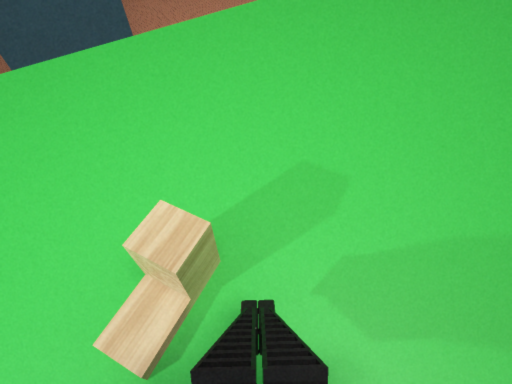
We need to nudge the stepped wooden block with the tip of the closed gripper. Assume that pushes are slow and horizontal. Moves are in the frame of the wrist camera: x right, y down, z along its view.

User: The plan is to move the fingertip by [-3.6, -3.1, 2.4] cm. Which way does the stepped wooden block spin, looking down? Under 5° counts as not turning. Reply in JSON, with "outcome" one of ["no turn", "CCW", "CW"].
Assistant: {"outcome": "CCW"}

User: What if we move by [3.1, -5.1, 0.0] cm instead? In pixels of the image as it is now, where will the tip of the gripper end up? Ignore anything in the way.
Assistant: [311, 223]

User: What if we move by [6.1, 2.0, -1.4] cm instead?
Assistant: [372, 359]

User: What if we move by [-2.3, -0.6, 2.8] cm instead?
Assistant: [223, 286]
